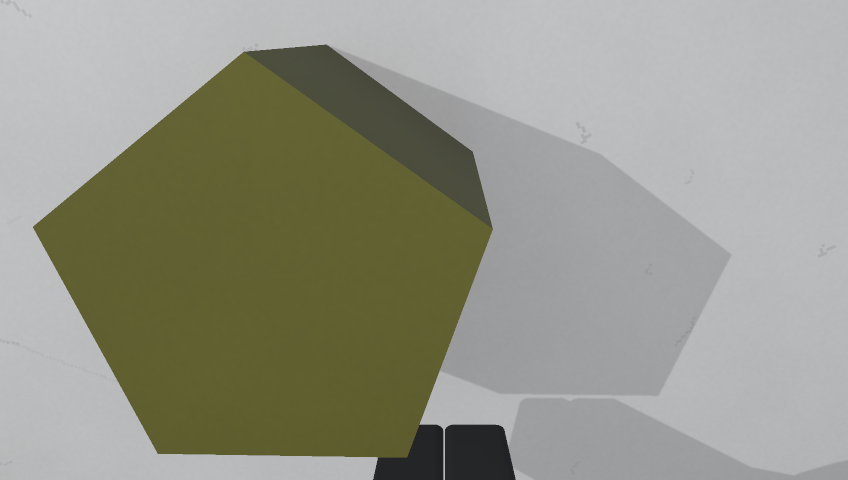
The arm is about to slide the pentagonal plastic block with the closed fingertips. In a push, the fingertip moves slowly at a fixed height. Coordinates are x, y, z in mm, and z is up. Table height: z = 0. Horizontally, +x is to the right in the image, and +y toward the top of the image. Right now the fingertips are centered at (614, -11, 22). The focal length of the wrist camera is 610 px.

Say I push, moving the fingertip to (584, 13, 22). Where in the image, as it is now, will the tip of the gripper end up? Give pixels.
(239, 323)

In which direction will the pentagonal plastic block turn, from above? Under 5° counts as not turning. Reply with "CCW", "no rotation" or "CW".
CW

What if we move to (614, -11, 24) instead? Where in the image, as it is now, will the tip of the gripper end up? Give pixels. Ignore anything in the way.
(444, 471)

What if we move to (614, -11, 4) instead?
(443, 400)

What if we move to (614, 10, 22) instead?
(445, 343)

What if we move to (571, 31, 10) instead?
(169, 182)
